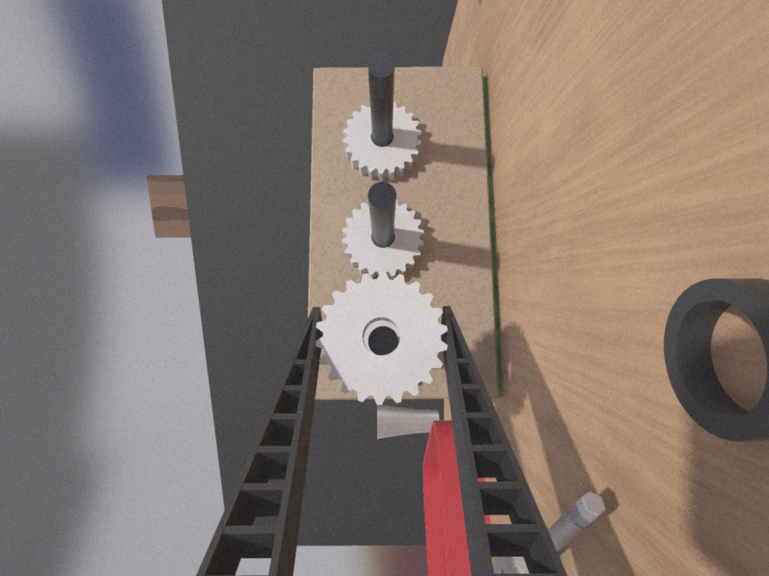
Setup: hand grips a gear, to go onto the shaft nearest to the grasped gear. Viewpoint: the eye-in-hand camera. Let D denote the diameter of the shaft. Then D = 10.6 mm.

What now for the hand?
Move the gear 0.7 mm toward the bottom of the picture. Then push it straight on.
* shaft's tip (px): [383, 341]
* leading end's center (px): [382, 338]
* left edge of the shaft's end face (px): [367, 341]
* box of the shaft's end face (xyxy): [368, 326, 398, 356]
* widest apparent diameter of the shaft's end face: 31 px
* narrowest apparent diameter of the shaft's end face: 30 px
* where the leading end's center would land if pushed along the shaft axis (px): [382, 339]
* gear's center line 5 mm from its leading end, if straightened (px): [381, 337]
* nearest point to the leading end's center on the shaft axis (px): [383, 340]
